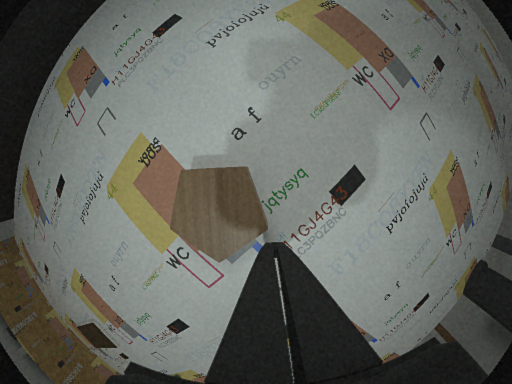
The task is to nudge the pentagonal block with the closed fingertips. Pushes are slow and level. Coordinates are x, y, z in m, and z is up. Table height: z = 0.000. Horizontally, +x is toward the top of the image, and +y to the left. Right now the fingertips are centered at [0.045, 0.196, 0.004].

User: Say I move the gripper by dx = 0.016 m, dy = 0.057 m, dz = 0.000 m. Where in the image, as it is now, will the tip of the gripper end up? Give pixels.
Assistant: [206, 227]

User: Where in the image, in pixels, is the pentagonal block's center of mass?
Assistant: [218, 209]

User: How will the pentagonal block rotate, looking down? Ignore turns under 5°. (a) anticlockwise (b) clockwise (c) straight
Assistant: b

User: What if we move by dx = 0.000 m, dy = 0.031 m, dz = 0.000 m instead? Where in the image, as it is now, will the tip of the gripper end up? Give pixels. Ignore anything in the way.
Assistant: [237, 245]

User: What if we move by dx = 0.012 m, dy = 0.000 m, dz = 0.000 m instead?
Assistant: [274, 233]

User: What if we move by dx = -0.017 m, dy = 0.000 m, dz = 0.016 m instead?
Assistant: [274, 272]
